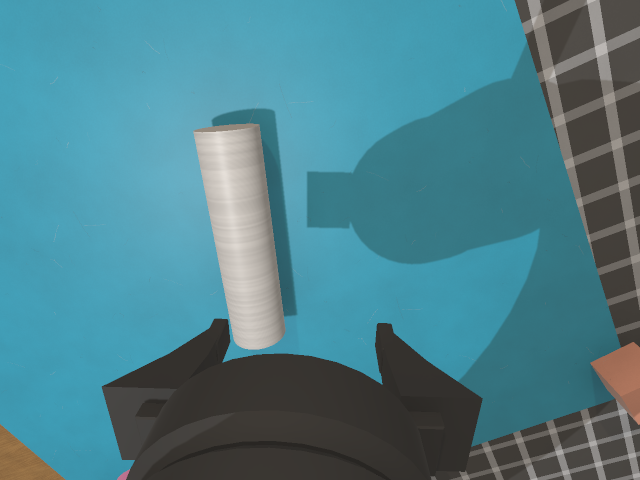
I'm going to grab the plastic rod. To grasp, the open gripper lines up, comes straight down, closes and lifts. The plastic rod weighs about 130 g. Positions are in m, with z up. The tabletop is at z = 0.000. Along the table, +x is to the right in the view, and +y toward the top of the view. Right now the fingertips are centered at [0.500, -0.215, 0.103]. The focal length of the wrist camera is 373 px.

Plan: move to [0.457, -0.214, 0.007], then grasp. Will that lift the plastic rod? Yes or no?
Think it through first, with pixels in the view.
Open fingertips: [202, 240] and [296, 242]
Their height above the table: 0.007 m
Way in: clear.
The fingers overlap it by 0.030 m from their tips.
Width at the pads: 0.037 m
Once gripped, the pads press on it about 5° from head-on.
Weight: about 130 g
Center of mass: [245, 241], 0.005 m horizontally from the middle of where it's gripped
The pads can hold that.
Answer: Yes

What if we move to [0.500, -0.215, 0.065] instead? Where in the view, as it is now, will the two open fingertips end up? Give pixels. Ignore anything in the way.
[247, 286] and [367, 289]

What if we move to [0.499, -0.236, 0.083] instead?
[241, 341] and [366, 345]

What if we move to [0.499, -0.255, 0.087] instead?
[243, 376] and [365, 379]

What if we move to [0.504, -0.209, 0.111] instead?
[234, 330] and [390, 335]

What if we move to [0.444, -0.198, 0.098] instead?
[99, 290] and [245, 293]

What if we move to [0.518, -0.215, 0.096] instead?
[273, 322] and [414, 326]

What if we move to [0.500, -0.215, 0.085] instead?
[238, 308] and [371, 311]

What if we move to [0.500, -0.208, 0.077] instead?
[241, 285] and [370, 289]
